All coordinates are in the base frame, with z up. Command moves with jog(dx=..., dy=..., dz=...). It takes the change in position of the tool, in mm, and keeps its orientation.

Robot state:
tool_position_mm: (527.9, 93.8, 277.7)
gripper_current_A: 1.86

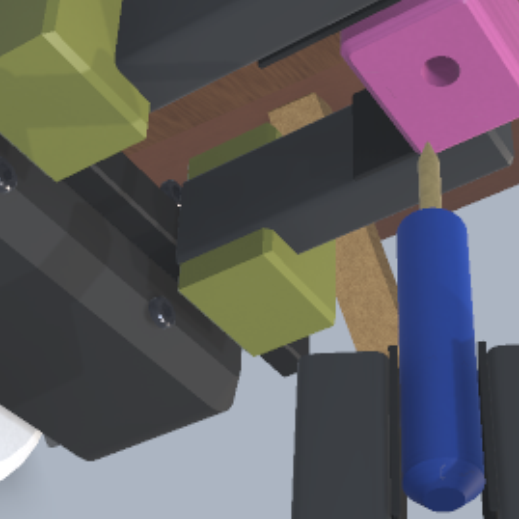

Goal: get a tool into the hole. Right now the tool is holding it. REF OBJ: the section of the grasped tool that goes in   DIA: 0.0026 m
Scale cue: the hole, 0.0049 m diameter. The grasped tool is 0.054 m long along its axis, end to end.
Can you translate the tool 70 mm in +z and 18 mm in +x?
jog(dx=18.0, dy=0.0, dz=70.0)
